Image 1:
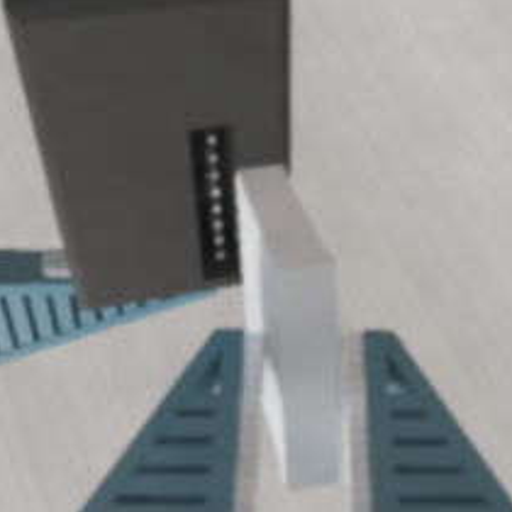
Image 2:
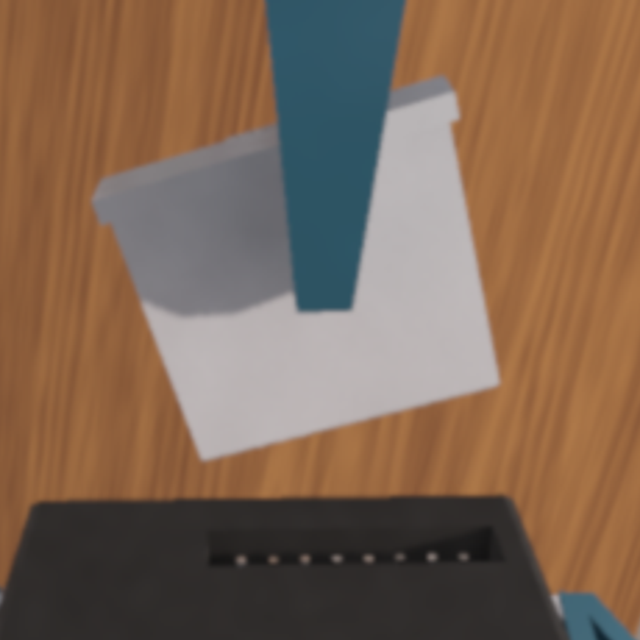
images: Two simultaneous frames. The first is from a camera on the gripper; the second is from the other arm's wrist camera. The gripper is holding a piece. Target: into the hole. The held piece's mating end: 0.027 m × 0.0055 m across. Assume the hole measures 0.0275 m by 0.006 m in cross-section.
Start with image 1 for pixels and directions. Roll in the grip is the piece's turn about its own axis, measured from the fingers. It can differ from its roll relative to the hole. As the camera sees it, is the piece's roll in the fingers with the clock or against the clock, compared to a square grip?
against the clock
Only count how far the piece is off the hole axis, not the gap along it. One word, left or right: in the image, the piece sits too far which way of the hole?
right
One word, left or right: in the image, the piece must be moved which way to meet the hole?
left
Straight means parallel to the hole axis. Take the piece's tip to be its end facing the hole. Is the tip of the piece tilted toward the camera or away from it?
away
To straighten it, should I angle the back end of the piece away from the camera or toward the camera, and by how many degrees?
Away from the camera, 16.2 degrees
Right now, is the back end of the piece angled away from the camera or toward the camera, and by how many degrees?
Toward the camera, 16.2 degrees
